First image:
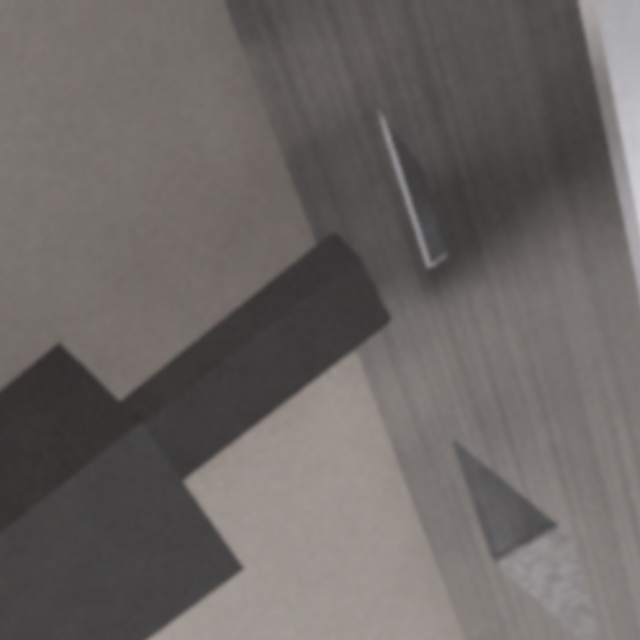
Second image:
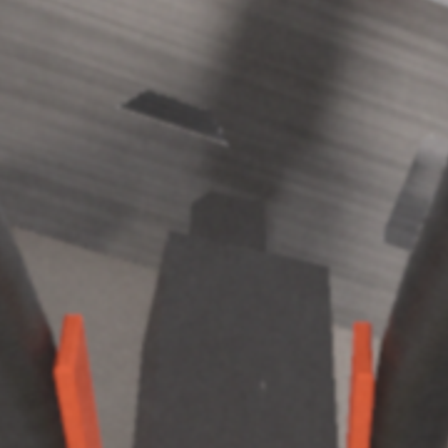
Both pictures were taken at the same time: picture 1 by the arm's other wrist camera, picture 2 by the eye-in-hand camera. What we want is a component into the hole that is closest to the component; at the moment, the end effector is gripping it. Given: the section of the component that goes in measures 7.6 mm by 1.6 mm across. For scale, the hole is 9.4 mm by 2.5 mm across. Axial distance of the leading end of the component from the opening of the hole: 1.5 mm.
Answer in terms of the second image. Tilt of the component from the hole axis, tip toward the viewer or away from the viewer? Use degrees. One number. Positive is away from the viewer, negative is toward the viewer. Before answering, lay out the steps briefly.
If it were straight, the component would be seen about 35° from end-on
It's seen about 33° from end-on
Its rear end leans 35 - 33 = 2° toward the viewer, so its tip points away from the viewer
Answer: 2
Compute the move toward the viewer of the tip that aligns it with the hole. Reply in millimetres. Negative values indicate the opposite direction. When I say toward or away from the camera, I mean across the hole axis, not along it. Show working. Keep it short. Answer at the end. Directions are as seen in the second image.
The second image: tip at (235,203), hole at (175,113)
The first image: tip at (368,283), hole at (418,201)
Let g be the gap along the axis, d the offset away from the second image's camera, and s the offset to the right in the second image
s ≈ 6.7 mm
In the second image it looks 5.5 mm out along the axis: 0.54 g + 0.84 d - 0.04 s = 5.5
In the first image it looks 4.1 mm out along the axis: 0.95 g + 0.26 d + 0.17 s = 4.1
Solving: g = 1.5 mm, d = 5.9 mm
Answer: 5.9
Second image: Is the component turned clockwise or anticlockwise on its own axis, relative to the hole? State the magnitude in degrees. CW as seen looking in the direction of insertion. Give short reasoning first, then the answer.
Across its tip, its midline runs from (195,194) to (274,213)
Matched to the hole, that would run from (196,193) to (274,214)
So it's rolled about 2° anticlockwise
Answer: 2 deg anticlockwise
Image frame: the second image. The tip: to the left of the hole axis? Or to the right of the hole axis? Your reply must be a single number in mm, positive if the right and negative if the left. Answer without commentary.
6.7
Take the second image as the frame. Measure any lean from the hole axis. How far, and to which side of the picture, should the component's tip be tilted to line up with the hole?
6° to the right
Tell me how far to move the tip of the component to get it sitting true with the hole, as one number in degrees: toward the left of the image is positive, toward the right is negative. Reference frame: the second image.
-6°
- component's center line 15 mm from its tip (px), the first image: (145,457)
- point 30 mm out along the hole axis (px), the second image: (112,344)
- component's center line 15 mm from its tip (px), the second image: (233,310)
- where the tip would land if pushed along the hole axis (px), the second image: (237,193)
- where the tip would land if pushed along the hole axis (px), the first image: (393,267)
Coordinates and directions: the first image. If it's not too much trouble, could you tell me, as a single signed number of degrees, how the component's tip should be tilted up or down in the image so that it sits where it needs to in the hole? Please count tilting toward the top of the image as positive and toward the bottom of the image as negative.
-6°
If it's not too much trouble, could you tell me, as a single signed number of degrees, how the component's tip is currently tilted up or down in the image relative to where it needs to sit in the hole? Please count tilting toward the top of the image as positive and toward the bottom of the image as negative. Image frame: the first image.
+6°
